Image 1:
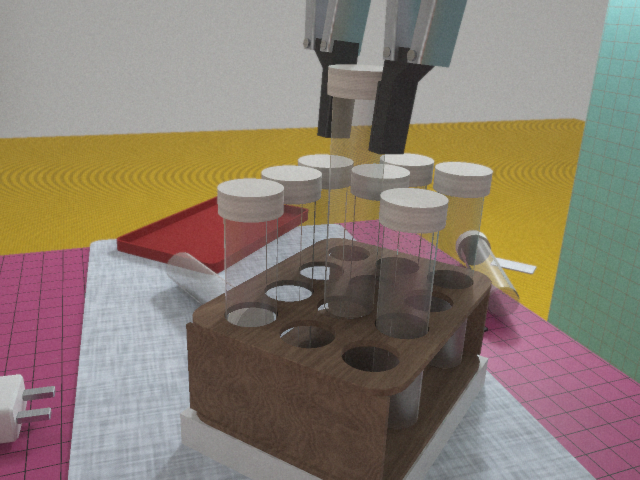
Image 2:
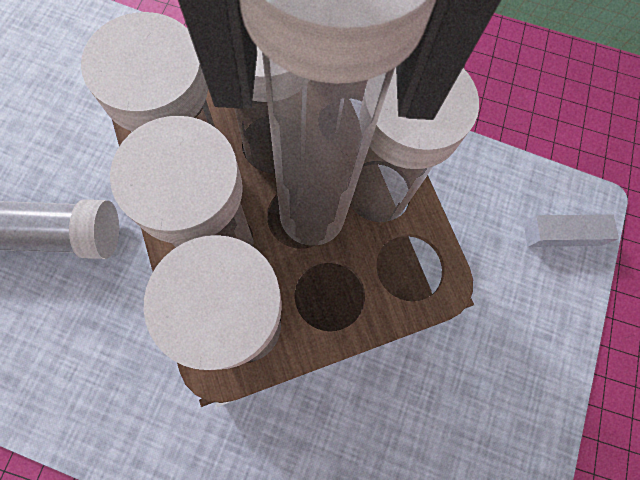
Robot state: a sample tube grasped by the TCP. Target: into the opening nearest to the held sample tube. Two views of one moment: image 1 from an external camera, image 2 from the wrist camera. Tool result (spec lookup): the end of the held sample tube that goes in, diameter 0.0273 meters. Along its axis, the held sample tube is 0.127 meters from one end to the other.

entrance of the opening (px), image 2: (300, 216)
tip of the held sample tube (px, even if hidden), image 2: (312, 215)
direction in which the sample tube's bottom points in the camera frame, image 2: [-0.05, 0.27, 0.96]
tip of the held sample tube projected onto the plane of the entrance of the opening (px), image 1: (348, 310)
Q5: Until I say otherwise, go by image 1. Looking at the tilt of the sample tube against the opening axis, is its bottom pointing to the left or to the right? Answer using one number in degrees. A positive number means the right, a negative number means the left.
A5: 0
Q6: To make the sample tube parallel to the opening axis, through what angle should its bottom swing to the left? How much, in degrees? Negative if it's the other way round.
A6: 0
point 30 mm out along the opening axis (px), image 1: (345, 257)
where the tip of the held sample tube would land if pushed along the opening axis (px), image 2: (312, 216)
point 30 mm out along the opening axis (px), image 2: (301, 189)
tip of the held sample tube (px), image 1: (348, 307)
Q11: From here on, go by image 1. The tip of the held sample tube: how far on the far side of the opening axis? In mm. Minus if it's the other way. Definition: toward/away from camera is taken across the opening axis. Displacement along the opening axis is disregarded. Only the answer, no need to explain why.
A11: -4
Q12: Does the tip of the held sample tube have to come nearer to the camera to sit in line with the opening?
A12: no
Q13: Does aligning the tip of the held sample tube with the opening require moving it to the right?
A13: no
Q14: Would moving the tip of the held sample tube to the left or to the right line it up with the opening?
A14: left
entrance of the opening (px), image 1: (342, 306)
